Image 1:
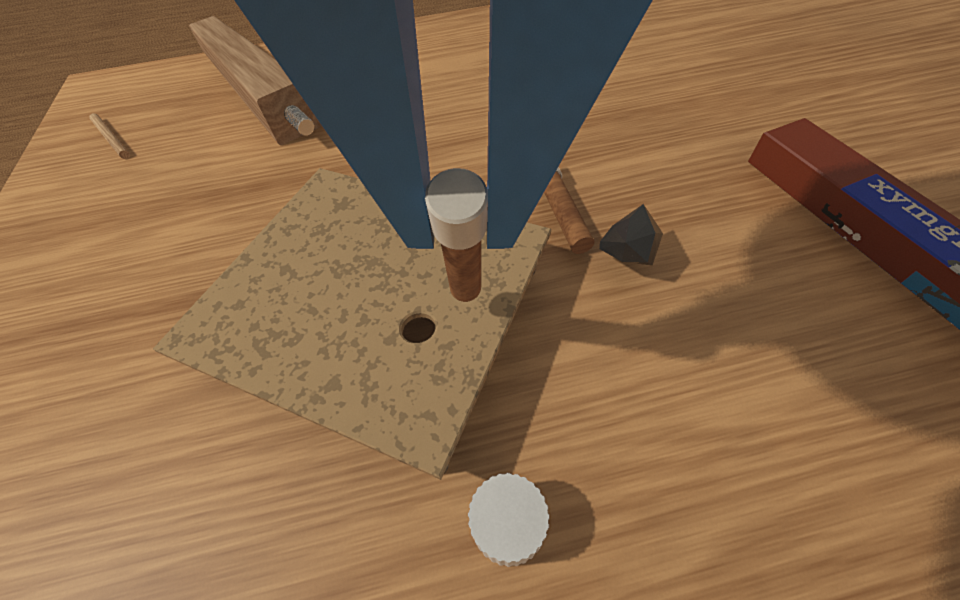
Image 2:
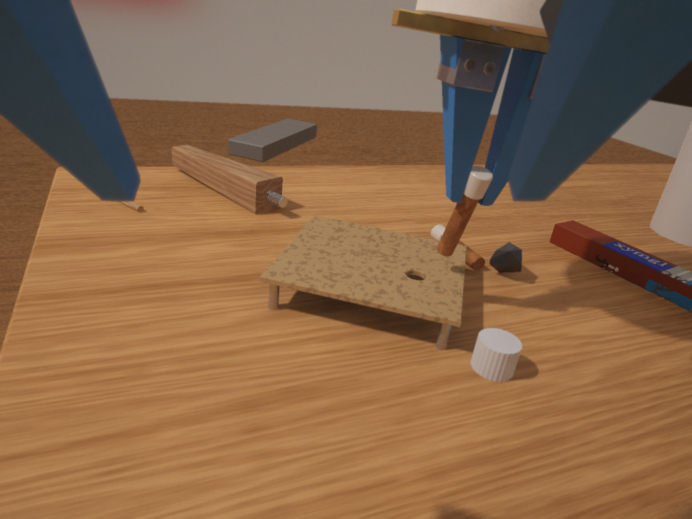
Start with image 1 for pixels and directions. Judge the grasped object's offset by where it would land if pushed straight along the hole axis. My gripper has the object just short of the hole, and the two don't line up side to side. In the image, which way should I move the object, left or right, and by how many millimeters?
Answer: Left, 15.4 mm
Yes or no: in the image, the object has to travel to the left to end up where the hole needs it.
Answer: Yes
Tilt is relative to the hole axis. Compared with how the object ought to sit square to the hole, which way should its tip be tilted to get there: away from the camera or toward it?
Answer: Toward it
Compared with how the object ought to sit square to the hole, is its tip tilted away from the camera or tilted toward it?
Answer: Away from the camera
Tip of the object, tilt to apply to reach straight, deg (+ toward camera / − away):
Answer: 17°
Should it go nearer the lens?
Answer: Yes
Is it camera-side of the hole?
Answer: No.
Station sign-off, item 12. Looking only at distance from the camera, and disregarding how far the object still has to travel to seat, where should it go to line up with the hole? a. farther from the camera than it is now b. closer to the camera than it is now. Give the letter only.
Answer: b
